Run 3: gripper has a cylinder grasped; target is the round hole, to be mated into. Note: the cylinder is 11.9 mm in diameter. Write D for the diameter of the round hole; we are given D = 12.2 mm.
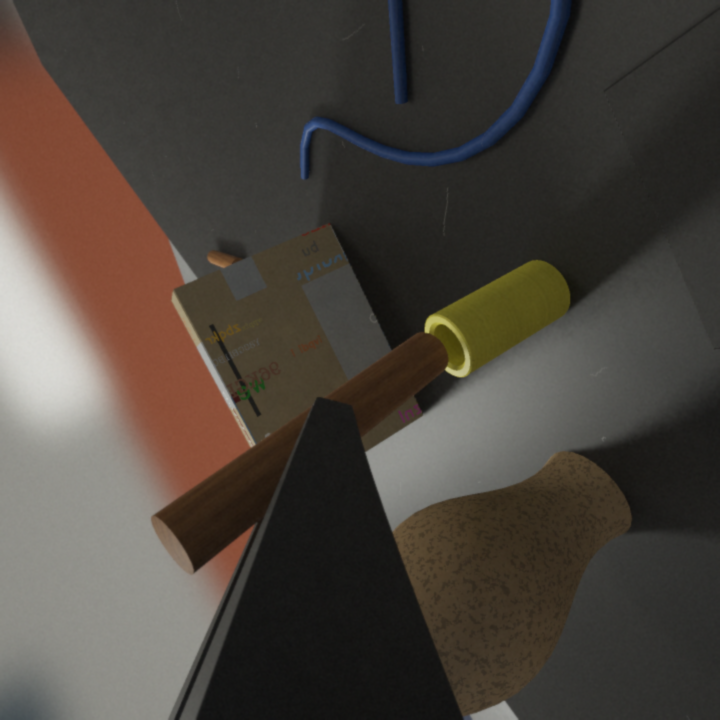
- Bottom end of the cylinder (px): [428, 353]
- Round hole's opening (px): [446, 346]
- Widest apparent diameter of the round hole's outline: 47 px
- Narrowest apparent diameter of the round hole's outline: 23 px
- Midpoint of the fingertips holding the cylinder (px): [317, 427]
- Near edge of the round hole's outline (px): [457, 340]
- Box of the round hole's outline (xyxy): [431, 325, 462, 367]
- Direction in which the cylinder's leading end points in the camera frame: [0.65, -0.44, 0.62]
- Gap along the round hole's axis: 5.1 mm
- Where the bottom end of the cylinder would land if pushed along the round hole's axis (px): [443, 344]
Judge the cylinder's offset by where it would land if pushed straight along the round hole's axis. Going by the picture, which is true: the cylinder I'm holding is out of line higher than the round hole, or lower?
higher
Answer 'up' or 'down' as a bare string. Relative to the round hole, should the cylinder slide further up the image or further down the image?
down
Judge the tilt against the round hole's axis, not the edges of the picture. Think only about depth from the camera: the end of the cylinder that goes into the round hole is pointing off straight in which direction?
Away from the camera
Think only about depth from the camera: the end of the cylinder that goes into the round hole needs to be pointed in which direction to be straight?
Toward the camera
